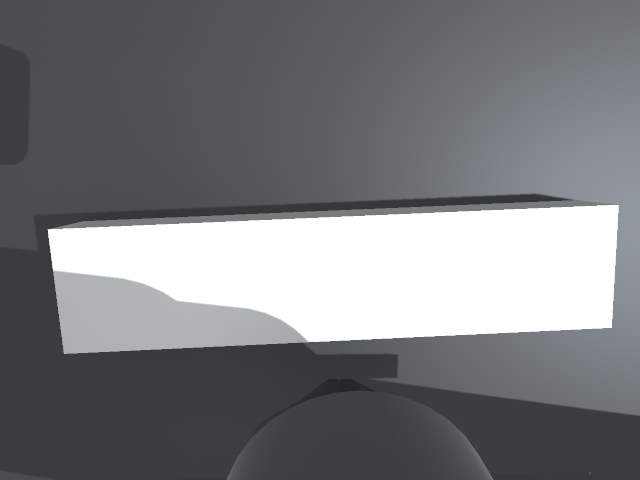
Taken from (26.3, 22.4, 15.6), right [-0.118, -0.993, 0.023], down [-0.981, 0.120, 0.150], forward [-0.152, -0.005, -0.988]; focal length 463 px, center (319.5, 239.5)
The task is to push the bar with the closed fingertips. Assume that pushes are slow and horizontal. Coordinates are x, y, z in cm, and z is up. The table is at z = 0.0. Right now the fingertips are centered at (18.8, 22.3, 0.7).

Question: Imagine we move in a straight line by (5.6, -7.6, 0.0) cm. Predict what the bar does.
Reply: It slides, and turns counterclockwise by about 25° (seen from above).
